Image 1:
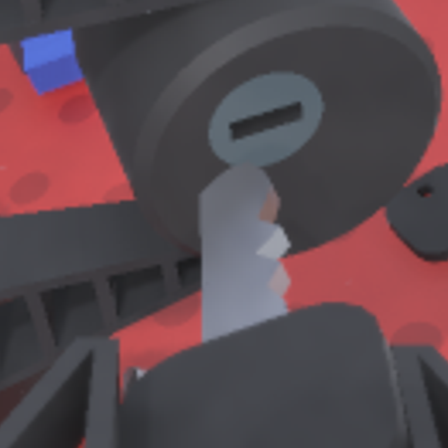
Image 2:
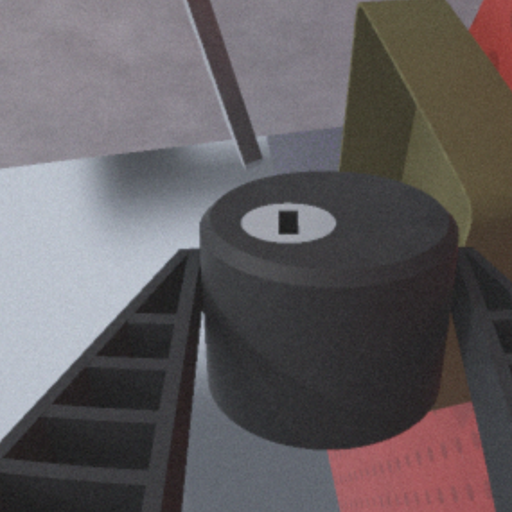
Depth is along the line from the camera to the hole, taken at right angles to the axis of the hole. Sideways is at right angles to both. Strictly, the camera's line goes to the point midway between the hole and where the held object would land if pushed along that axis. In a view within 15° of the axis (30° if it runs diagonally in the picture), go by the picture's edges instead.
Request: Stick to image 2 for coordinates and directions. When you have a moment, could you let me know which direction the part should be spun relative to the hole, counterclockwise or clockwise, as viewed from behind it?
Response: Clockwise

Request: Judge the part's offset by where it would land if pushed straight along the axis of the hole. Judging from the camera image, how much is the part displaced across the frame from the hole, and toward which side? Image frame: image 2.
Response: 6 mm toward the left

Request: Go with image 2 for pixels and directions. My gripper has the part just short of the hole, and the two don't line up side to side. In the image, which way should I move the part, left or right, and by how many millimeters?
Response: Right, 6 mm

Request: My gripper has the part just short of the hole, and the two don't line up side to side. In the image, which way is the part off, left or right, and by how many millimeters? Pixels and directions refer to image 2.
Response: Left, 6 mm

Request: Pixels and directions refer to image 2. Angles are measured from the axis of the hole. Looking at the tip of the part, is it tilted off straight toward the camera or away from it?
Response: Away

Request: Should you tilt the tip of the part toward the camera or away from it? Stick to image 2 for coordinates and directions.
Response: toward

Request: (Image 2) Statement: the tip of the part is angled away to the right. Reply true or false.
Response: true

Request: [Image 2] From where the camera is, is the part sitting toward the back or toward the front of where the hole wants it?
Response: front

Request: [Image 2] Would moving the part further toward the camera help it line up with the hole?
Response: No

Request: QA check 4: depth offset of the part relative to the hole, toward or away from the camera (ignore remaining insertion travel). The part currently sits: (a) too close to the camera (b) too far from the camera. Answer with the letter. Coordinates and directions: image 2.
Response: a

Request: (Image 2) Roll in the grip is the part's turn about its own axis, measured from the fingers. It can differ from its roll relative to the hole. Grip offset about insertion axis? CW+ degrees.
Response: -26°

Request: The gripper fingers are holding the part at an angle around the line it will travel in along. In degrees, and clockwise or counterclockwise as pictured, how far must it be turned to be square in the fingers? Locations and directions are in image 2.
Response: 26 degrees, clockwise
